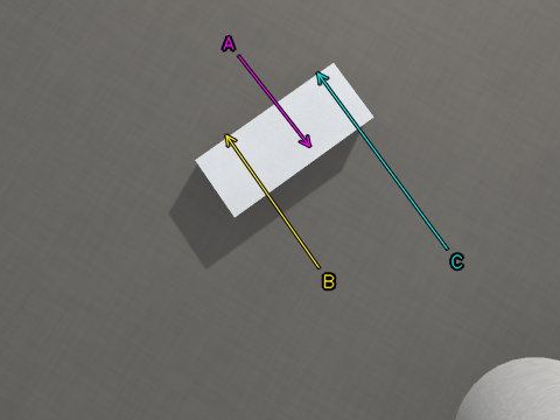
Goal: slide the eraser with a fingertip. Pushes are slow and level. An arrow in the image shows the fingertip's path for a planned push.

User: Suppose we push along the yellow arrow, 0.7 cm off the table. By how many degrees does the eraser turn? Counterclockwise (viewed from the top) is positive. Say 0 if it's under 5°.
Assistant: -43
